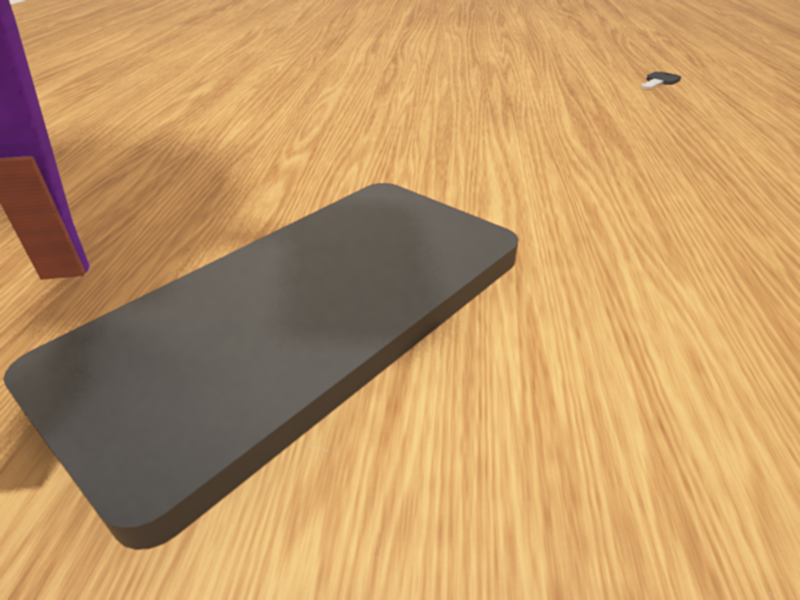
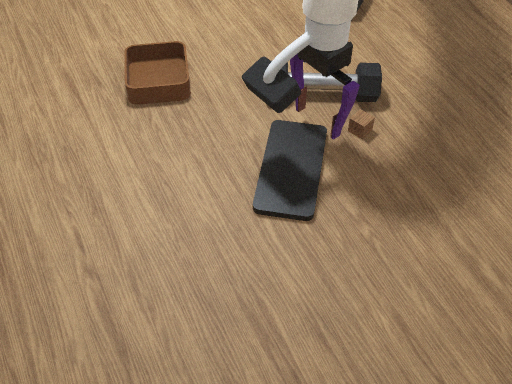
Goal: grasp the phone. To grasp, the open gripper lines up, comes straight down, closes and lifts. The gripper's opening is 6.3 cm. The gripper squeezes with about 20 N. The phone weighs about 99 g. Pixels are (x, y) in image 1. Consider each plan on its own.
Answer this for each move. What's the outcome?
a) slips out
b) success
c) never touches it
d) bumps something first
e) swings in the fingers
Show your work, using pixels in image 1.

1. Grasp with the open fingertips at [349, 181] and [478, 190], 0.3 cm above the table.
Way in: clear.
Between the pads: nothing. They close 0.6 cm to the side of it.
Answer: c

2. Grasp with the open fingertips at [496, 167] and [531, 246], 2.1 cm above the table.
Way in: clear.
Between the pads: nothing. They close 1.1 cm short of it.
Answer: c
